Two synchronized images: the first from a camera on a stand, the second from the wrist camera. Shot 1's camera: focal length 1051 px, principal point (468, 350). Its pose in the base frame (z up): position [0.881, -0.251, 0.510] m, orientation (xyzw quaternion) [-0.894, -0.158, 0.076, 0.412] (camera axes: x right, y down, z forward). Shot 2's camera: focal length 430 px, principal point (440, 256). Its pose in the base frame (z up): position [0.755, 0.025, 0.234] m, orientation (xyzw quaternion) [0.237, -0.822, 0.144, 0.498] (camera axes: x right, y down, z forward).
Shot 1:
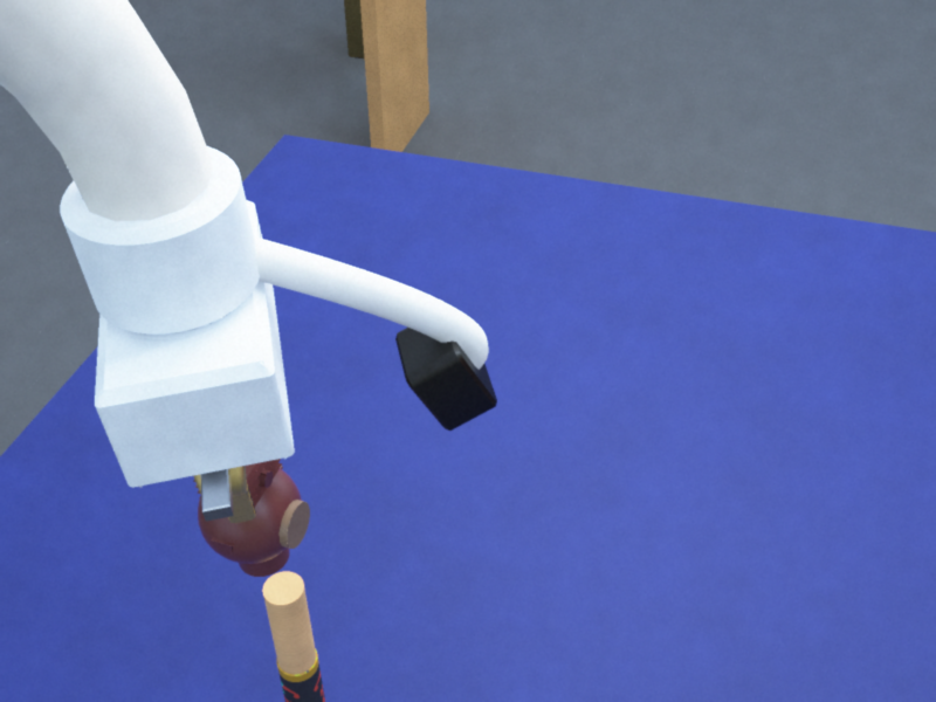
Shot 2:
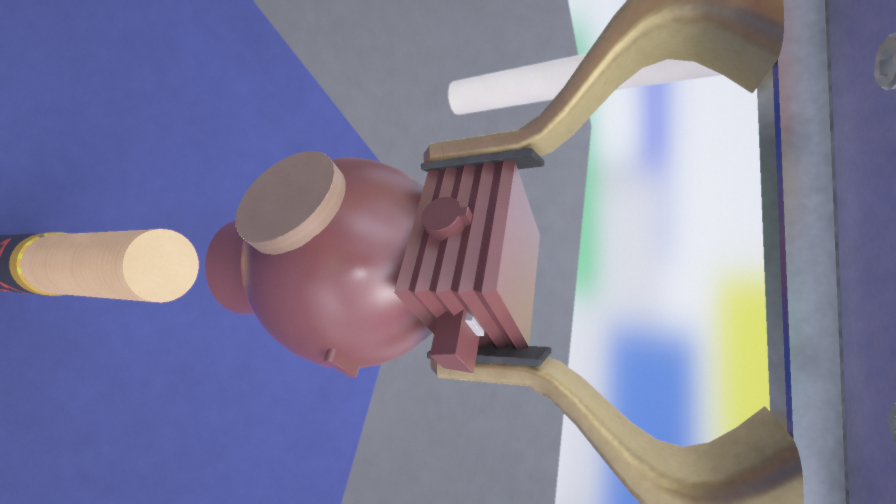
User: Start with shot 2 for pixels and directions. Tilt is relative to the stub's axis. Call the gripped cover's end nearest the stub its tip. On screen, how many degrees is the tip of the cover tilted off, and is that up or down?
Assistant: 2°, down

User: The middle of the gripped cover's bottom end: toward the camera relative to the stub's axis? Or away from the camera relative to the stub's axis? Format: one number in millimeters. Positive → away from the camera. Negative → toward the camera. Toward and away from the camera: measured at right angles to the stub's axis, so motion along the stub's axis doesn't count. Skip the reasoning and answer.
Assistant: 5

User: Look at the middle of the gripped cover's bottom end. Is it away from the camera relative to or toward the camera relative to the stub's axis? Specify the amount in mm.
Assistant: 5 mm away

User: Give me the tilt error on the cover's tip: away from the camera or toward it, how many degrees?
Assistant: Toward the camera, 3°

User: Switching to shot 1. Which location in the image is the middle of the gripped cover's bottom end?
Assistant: (264, 555)

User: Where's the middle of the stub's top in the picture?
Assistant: (283, 588)

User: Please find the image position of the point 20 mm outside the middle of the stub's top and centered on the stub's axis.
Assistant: (277, 559)

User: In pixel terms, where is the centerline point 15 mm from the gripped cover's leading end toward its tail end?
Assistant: (257, 534)

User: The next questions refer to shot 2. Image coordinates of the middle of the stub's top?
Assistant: (163, 265)

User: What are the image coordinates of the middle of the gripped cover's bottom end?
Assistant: (247, 266)

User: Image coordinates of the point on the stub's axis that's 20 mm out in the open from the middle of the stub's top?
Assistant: (214, 266)

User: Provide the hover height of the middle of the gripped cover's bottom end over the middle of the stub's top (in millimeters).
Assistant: 24

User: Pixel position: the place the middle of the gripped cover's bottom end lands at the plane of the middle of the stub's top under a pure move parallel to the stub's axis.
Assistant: (184, 265)

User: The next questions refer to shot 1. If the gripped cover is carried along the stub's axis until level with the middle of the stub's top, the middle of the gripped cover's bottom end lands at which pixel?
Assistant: (271, 589)
